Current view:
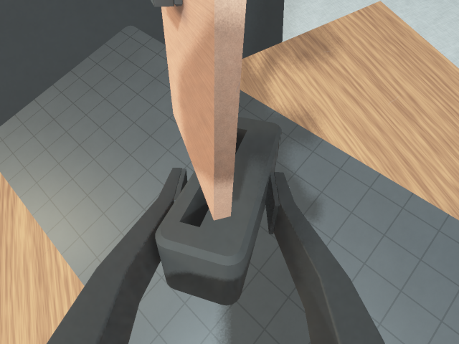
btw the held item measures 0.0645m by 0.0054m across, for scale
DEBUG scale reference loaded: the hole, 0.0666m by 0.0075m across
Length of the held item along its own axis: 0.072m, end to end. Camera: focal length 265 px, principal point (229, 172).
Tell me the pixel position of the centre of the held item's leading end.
(195, 154)
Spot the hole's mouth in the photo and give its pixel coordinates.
(220, 166)
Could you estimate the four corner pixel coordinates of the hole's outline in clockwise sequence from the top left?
(233, 127), (247, 129), (199, 227), (179, 221)
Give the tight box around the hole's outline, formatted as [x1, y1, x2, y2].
[179, 127, 247, 227]
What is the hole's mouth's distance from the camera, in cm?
11.5 cm
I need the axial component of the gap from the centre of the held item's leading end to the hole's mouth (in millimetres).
12 mm
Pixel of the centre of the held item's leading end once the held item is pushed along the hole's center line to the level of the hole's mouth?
(197, 177)
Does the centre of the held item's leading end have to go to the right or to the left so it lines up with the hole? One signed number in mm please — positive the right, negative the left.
+10
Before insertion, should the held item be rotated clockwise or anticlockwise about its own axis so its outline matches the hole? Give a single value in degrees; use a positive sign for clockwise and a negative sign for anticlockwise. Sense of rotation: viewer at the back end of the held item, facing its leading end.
+36
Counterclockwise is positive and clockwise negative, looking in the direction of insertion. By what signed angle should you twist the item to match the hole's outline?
-36°
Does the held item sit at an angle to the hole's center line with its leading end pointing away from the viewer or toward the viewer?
Away
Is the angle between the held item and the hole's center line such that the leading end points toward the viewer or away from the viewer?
Away
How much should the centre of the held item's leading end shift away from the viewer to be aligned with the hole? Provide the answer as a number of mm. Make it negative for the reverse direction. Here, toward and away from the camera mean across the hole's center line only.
+7
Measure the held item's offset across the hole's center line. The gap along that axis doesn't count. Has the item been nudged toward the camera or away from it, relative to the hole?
Toward it
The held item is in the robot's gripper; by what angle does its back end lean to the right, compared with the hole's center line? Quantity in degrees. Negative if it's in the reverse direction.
+1
